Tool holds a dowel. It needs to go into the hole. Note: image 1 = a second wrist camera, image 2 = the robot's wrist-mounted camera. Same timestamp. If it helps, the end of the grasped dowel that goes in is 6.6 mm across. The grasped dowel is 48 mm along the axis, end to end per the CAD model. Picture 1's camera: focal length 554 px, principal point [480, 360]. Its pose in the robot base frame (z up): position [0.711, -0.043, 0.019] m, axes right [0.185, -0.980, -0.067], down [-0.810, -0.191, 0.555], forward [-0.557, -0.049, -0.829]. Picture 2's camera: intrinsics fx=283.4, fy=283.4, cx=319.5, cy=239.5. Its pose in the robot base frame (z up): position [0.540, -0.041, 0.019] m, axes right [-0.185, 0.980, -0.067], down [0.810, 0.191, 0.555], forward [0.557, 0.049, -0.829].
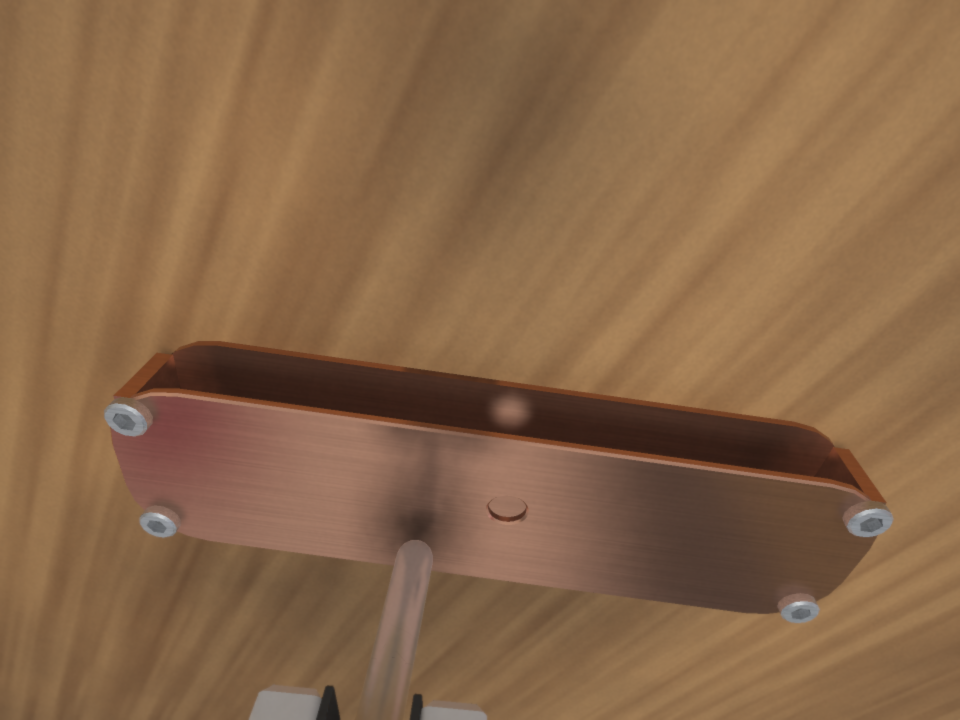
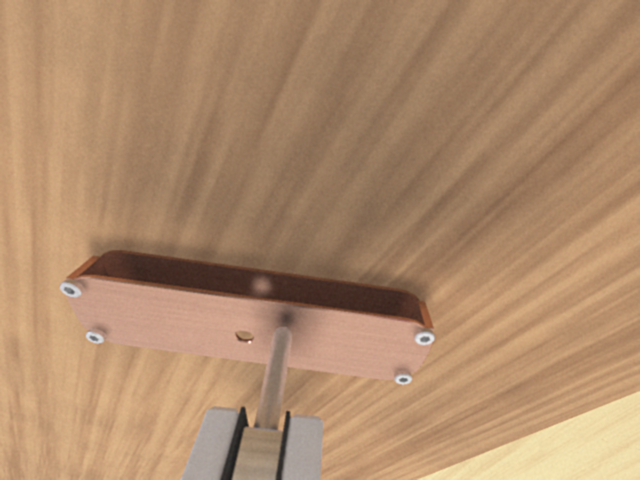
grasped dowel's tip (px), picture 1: [417, 544]
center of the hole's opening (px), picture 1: [507, 510]
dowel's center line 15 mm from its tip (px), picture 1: [401, 619]
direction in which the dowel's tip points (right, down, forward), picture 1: [0.08, -0.53, 0.85]
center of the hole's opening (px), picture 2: [244, 336]
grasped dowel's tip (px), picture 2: [284, 328]
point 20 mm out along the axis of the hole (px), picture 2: [226, 388]
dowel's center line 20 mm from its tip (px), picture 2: [273, 385]
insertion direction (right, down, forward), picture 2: [0.07, -0.56, 0.83]
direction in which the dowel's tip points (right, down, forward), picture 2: [0.05, -0.58, 0.81]
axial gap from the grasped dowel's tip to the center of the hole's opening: 1.9 mm
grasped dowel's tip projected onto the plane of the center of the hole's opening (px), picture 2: [284, 324]
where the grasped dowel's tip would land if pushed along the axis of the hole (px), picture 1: [419, 536]

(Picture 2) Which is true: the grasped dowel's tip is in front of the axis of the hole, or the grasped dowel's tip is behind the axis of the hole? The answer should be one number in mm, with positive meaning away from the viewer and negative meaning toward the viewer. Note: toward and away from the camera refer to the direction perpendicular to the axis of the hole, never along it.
-12.5

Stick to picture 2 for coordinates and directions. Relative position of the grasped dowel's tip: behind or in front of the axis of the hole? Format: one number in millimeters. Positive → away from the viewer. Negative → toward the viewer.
-12.5

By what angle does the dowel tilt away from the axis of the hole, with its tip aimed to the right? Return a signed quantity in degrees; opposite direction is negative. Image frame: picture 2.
-1.4

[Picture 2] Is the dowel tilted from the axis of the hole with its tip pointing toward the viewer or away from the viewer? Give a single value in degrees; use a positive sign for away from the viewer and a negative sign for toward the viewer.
-1.6

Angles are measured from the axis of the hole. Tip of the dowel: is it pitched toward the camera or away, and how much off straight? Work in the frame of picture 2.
Toward, 1.6°

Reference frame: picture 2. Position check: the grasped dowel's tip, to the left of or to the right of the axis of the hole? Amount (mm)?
13.2 mm right

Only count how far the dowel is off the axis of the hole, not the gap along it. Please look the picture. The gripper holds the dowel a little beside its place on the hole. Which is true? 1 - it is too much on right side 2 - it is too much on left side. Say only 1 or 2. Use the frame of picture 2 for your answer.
1

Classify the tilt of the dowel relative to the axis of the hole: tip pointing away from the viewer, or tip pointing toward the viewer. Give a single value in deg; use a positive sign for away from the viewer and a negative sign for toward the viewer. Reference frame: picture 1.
1.8

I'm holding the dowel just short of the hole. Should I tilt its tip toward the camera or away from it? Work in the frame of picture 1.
Toward the camera.
